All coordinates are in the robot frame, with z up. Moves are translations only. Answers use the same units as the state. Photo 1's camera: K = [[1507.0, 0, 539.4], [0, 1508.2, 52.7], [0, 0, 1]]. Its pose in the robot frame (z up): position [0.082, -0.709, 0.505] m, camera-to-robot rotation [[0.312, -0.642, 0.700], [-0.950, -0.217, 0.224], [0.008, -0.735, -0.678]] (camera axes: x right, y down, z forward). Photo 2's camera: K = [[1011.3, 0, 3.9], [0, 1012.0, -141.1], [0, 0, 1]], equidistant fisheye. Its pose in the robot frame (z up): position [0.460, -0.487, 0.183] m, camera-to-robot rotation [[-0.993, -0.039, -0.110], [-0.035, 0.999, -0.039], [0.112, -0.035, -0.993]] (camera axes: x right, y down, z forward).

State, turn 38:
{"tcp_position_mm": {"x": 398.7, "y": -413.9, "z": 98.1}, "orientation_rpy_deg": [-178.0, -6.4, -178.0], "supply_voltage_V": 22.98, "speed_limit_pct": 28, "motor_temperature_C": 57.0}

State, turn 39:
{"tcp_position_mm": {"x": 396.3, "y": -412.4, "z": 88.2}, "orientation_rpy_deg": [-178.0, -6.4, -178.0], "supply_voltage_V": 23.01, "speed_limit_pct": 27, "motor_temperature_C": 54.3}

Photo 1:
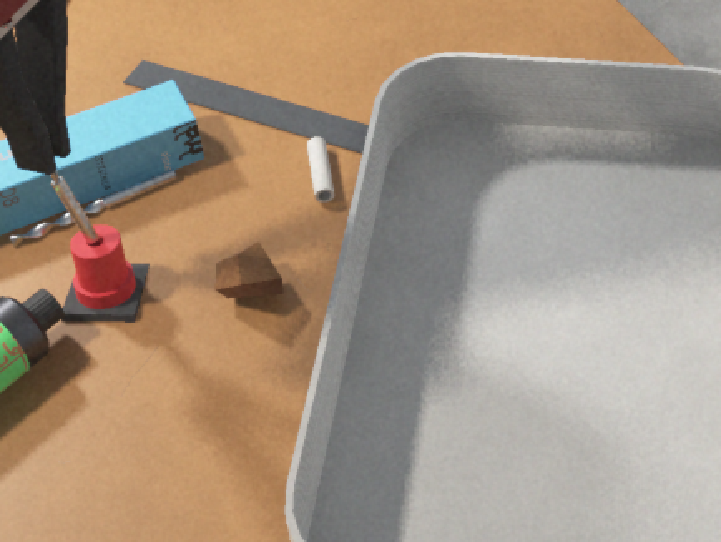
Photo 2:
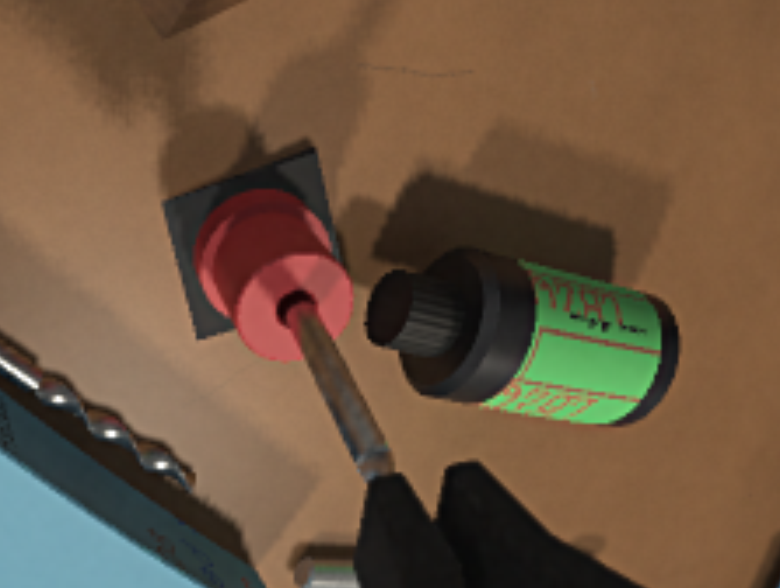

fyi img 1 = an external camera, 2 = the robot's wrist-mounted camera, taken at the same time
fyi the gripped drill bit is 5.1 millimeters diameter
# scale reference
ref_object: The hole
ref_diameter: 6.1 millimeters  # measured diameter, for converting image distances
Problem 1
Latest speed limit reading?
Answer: 27%
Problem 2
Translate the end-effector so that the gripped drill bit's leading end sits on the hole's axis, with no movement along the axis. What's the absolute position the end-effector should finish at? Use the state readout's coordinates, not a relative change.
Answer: {"x": 396.8, "y": -412.8, "z": 88.2}
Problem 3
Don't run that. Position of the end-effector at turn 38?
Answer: {"x": 398.7, "y": -413.9, "z": 98.1}
